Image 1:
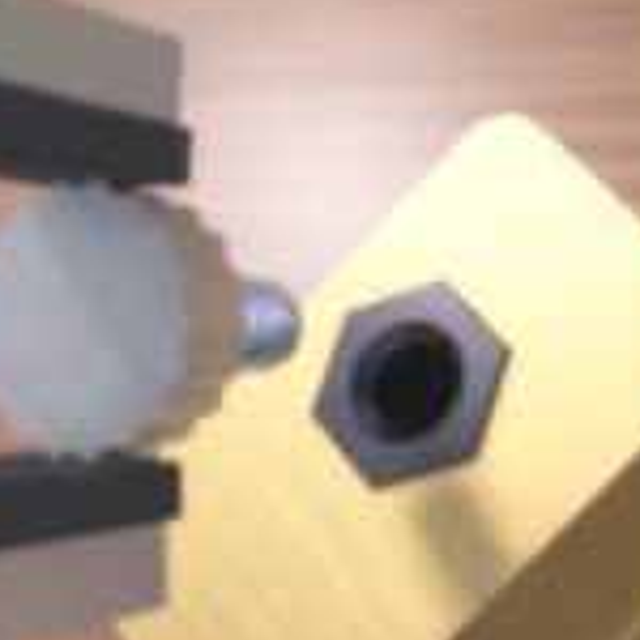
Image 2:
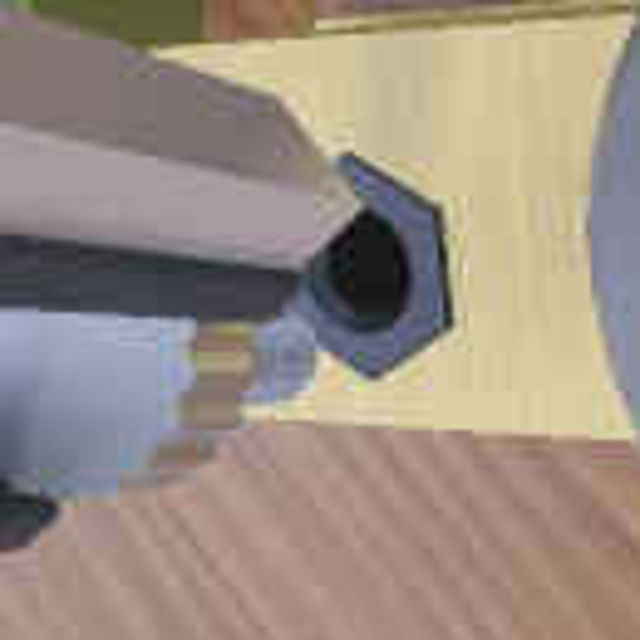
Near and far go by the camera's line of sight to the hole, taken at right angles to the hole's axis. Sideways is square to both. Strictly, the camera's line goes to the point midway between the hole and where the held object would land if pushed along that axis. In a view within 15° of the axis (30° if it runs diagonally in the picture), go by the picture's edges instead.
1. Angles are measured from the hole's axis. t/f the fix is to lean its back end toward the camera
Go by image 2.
false
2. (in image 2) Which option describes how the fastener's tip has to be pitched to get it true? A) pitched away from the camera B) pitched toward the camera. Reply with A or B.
B
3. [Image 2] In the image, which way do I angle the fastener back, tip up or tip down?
Tip up
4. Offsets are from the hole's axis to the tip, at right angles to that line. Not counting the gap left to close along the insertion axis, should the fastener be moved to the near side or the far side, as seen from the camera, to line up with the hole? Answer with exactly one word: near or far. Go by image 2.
far
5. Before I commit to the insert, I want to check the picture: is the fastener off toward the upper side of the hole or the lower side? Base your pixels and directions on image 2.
It's off toward the lower side in the picture.
